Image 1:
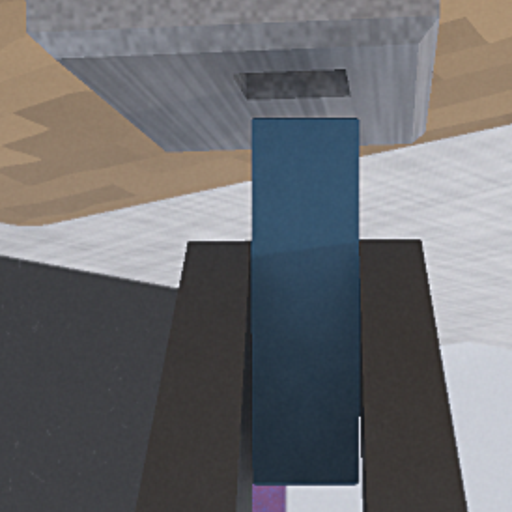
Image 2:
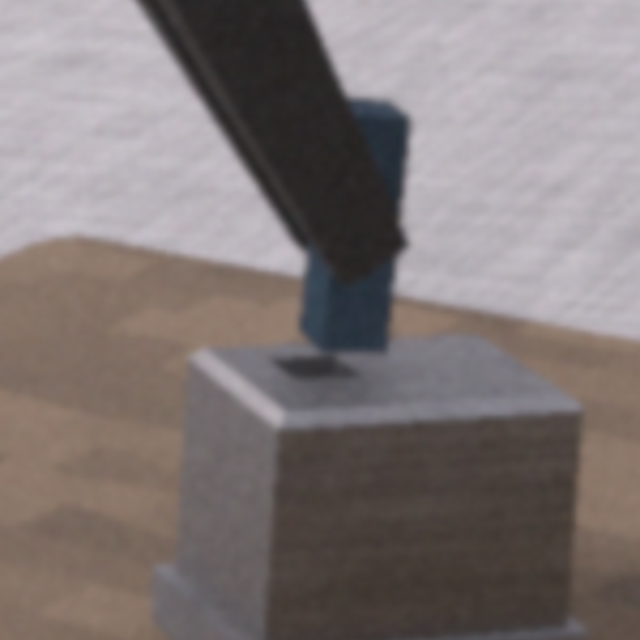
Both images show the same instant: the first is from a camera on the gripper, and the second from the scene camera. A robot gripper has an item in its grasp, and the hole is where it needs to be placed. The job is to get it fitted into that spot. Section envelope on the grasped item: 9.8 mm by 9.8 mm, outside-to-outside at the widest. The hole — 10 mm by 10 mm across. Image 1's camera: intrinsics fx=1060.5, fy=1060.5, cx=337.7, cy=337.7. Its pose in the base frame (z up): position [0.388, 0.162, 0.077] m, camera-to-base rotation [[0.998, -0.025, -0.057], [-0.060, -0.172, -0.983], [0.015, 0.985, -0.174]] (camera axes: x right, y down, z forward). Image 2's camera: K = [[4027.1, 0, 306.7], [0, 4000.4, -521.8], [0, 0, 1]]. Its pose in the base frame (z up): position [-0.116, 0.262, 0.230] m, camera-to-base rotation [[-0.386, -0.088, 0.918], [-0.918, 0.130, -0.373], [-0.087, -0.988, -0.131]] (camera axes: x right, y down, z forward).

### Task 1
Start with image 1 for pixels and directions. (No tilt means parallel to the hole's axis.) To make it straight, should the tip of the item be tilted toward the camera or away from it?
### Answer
The tip should be tilted 2° away from the camera.
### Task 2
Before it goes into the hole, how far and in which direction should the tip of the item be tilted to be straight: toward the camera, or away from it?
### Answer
2° away from the camera
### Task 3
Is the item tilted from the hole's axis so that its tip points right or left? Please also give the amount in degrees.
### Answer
Right, 1°
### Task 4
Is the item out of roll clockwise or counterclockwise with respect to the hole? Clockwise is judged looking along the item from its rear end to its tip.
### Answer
Clockwise
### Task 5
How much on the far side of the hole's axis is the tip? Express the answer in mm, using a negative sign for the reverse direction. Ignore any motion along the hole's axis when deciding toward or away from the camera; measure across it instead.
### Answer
+4.3
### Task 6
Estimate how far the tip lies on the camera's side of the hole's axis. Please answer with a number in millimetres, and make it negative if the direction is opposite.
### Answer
-4.3
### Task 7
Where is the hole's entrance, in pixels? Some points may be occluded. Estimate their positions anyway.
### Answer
(293, 85)
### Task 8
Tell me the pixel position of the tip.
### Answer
(306, 126)
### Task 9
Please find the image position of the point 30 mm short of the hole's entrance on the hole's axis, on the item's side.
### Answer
(301, 415)
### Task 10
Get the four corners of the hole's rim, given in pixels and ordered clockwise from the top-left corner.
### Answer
(230, 73), (345, 69), (351, 96), (247, 100)
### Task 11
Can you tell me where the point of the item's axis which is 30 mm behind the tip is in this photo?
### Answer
(307, 441)
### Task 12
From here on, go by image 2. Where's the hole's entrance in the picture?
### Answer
(313, 367)
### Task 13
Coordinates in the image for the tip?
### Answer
(342, 343)
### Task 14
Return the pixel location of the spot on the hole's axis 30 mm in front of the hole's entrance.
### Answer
(328, 152)
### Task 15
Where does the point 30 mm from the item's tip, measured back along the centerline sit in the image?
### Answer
(364, 131)
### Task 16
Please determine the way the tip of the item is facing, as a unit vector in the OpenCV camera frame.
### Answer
[-0.10, 0.99, 0.08]
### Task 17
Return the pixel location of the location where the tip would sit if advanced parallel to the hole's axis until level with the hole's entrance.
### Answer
(341, 363)
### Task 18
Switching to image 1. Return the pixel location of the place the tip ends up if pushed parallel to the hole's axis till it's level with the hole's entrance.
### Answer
(306, 96)
